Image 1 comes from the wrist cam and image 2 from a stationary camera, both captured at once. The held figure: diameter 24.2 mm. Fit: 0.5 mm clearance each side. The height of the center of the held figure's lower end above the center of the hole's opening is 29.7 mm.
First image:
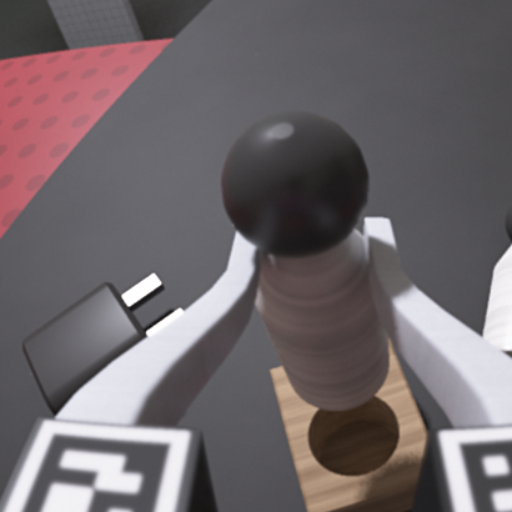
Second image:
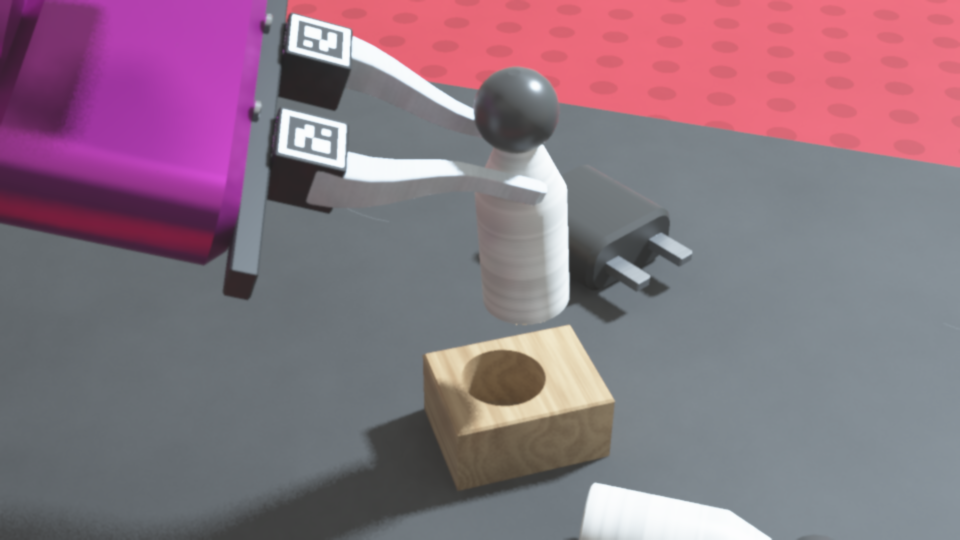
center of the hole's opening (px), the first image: (353,433)
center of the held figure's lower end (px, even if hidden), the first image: (337,363)
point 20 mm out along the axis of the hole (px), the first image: (344,402)
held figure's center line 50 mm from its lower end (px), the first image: (306,232)
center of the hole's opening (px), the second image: (503,377)
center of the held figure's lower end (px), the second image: (525,297)
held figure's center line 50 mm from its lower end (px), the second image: (518,148)
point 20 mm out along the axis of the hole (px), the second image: (504,325)
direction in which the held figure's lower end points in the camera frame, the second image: [0.06, 0.78, 0.63]
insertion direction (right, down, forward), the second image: [-0.01, 0.80, 0.60]
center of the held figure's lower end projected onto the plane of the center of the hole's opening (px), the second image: (522,376)
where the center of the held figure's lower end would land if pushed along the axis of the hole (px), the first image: (352,414)

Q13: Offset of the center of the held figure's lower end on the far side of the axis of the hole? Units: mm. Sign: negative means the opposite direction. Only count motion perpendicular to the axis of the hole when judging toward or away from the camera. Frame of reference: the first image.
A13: 6

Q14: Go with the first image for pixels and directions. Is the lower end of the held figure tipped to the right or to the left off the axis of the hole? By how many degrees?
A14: left, 1°

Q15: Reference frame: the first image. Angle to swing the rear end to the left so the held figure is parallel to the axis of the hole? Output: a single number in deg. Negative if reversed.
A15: 1

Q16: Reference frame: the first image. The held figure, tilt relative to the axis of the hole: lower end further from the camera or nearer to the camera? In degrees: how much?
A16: further, 4°

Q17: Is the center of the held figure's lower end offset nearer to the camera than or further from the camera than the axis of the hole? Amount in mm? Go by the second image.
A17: further, 1 mm

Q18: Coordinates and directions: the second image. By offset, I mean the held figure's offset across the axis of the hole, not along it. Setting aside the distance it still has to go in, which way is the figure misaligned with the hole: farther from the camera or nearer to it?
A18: Farther

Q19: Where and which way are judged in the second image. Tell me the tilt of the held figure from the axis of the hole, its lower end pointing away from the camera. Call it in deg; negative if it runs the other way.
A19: 2
